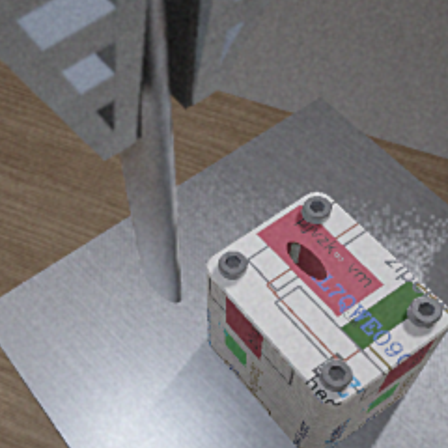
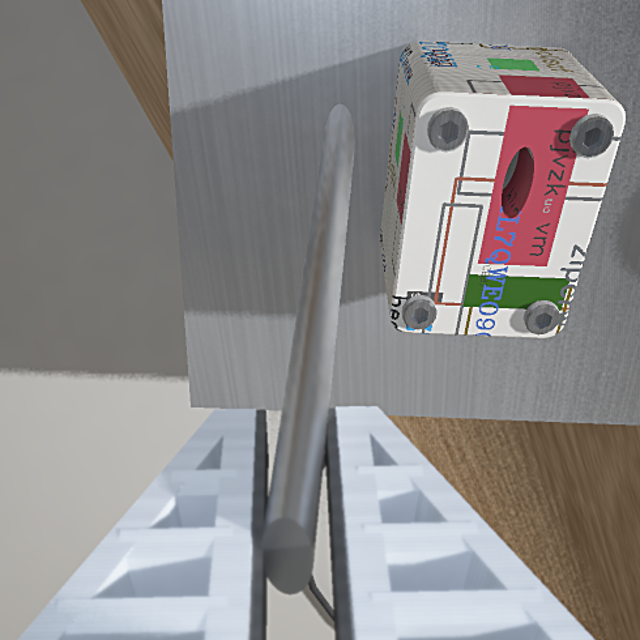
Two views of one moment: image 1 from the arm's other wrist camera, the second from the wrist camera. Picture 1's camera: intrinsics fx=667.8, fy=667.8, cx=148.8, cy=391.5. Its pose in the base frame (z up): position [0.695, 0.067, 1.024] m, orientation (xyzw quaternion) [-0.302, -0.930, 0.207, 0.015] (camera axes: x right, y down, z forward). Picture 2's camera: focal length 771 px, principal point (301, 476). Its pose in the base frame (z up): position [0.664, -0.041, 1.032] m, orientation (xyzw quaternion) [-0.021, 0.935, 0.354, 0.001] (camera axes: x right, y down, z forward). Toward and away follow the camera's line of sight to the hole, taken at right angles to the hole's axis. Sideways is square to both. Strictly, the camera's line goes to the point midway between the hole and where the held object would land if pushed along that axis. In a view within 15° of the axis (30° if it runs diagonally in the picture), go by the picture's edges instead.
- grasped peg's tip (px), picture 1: (161, 280)
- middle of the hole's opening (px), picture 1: (306, 260)
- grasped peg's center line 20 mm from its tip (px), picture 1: (155, 235)
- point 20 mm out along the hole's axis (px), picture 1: (318, 202)
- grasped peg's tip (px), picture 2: (339, 144)
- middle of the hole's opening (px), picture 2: (517, 183)
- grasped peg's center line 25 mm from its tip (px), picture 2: (328, 232)
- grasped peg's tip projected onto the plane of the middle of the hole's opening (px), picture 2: (338, 120)
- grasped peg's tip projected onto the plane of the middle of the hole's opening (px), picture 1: (165, 309)
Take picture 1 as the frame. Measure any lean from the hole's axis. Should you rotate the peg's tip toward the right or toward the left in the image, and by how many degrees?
Toward the right, 2°
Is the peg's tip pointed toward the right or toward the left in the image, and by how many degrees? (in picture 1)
Toward the left, 2°
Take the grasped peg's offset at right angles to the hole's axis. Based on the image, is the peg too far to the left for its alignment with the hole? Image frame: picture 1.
Yes
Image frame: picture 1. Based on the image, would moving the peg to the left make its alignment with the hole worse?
Yes
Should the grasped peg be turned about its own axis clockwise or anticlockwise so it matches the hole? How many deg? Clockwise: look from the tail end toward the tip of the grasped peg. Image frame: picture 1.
3° clockwise
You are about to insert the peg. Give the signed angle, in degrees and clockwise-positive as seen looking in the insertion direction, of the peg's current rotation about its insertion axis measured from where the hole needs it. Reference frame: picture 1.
-3°
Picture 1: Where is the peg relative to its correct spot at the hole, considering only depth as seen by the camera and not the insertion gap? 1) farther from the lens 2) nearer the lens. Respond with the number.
2
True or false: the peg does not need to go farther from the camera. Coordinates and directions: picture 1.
False
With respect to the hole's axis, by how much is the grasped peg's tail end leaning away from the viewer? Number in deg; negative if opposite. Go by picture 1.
-9
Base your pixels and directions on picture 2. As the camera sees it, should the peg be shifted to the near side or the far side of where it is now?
the far side
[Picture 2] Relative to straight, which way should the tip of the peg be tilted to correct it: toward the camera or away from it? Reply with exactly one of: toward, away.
away
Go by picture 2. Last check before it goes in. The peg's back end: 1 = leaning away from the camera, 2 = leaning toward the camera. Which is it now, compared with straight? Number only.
1
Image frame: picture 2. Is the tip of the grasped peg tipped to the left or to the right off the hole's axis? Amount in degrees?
7° right
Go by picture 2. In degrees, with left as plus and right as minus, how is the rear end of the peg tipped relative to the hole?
+7°
